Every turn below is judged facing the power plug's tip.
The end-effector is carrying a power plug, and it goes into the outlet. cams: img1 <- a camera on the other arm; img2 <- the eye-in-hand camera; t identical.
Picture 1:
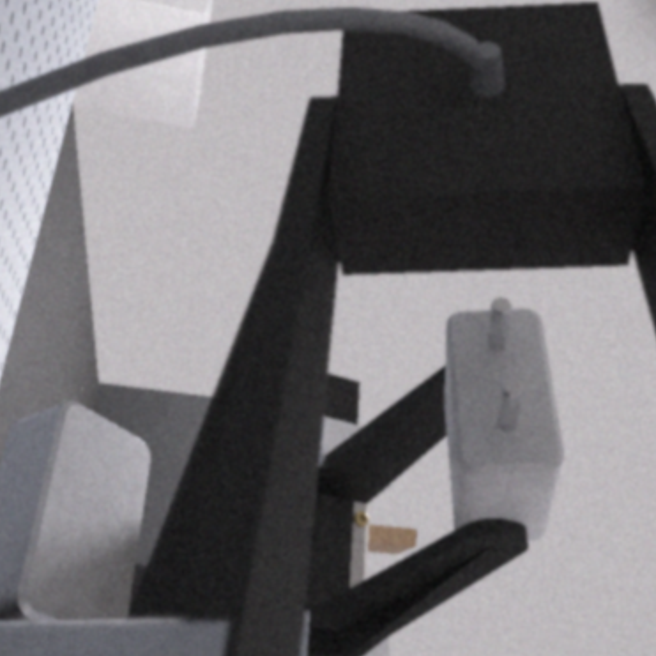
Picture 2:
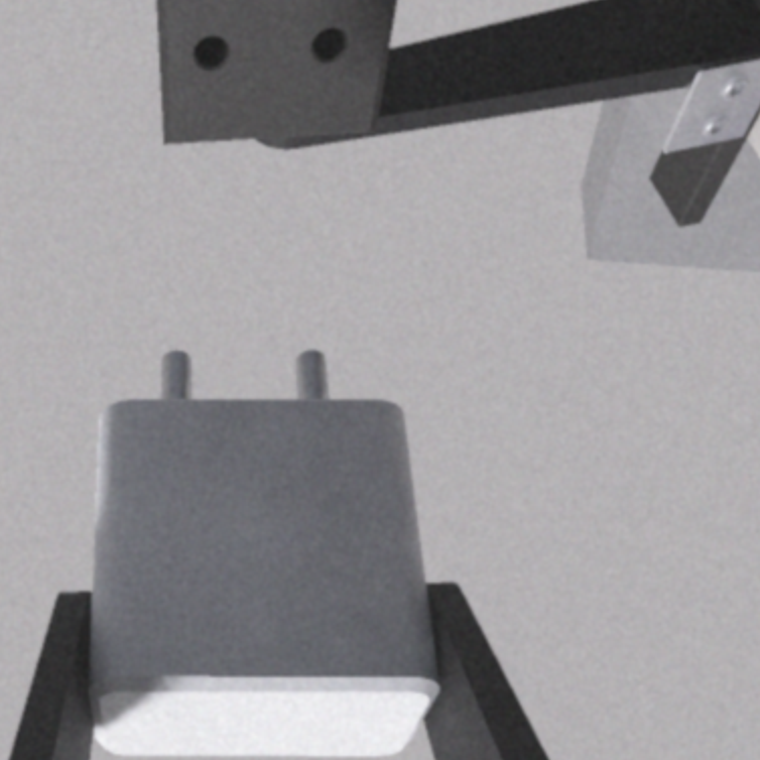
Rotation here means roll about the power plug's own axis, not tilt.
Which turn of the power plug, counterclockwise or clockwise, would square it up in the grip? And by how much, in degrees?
Clockwise, 3°
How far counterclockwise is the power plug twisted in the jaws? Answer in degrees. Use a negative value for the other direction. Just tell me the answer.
3
